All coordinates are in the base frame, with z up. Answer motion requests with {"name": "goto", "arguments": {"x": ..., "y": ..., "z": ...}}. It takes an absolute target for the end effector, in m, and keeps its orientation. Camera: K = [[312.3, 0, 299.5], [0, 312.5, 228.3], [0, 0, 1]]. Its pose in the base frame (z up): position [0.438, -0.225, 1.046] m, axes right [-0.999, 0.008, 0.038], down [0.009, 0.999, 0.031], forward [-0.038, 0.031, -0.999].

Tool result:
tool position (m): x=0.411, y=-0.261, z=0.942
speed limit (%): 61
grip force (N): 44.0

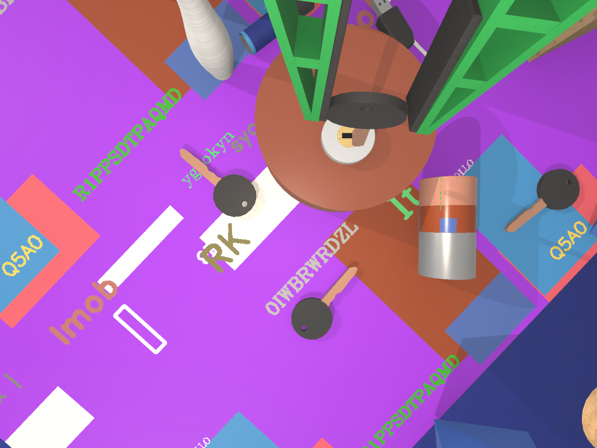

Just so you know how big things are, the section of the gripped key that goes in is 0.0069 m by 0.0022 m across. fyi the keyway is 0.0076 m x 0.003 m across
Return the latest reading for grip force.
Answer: 44.0 N
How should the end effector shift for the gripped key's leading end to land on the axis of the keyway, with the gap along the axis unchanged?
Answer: {"name": "goto", "arguments": {"x": 0.411, "y": -0.270, "z": 0.942}}
